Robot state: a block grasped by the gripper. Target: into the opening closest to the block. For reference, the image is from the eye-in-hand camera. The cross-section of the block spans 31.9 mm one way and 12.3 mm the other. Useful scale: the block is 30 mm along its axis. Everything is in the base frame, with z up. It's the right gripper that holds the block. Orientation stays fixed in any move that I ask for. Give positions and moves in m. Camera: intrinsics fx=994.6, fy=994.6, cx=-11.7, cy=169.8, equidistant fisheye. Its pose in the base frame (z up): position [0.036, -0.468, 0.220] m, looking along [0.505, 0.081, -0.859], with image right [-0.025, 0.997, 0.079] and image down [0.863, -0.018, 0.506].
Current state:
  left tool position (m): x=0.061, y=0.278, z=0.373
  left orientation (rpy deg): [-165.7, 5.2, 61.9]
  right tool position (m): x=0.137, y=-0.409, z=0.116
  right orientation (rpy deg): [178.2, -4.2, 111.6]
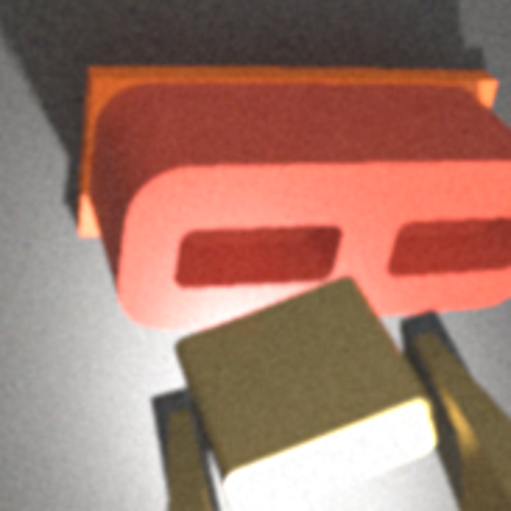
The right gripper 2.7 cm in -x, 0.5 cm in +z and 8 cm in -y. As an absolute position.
x=0.110, y=-0.489, z=0.121
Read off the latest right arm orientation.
[178.2, -4.2, 111.6]
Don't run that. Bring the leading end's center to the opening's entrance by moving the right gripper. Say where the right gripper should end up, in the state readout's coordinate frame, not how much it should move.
x=0.143, y=-0.401, z=0.087
